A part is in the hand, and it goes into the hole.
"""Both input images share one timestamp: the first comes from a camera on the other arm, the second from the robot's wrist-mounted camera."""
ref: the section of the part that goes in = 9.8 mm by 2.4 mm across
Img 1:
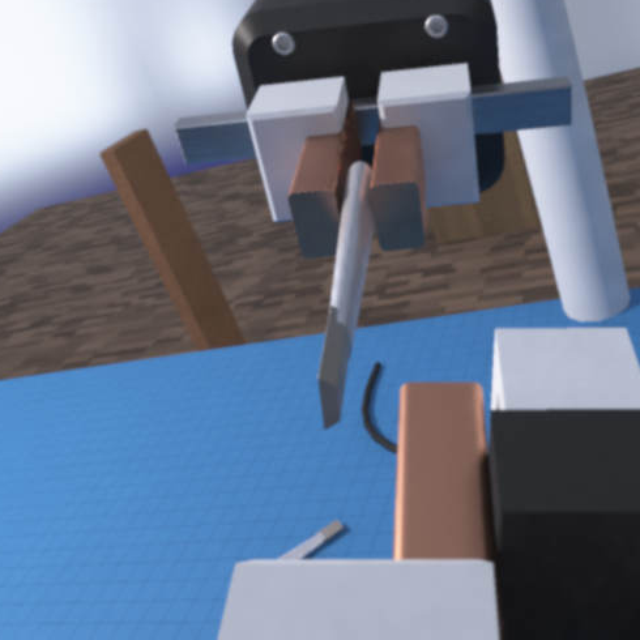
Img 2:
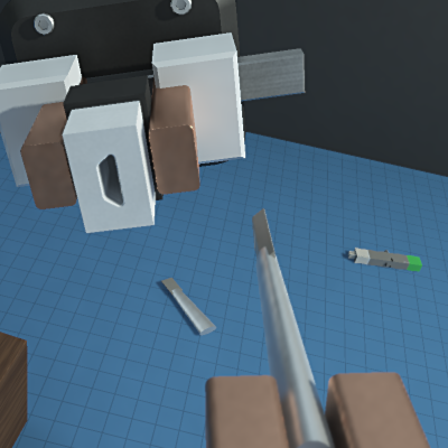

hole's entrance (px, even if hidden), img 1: [552, 400]
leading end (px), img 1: [329, 405]
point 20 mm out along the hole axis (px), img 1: [532, 296]
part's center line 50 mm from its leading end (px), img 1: [359, 213]
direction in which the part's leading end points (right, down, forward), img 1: [-0.01, 0.56, -0.83]
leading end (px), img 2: [259, 231]
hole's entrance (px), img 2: [109, 181]
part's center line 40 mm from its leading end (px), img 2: [291, 379]
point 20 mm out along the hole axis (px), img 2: [100, 234]
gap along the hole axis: 9.2 mm
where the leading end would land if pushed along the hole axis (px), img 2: [254, 207]
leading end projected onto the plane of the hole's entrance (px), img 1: [321, 458]

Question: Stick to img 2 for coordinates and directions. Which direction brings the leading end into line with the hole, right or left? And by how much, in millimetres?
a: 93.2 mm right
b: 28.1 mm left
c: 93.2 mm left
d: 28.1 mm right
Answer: b

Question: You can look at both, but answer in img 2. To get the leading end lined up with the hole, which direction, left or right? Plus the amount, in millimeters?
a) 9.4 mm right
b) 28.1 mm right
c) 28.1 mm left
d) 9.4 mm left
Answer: c

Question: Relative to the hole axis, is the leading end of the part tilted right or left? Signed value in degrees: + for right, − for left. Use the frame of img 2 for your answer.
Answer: 0

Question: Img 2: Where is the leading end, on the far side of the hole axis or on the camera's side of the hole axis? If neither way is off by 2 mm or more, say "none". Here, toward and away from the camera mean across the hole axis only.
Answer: far side

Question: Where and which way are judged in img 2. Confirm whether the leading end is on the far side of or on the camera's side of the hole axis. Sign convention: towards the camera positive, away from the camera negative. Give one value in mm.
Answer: -6.6

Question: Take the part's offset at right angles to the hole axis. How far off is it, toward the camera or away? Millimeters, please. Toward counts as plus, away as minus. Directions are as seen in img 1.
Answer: -9.5 mm

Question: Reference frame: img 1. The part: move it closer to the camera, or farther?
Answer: Closer
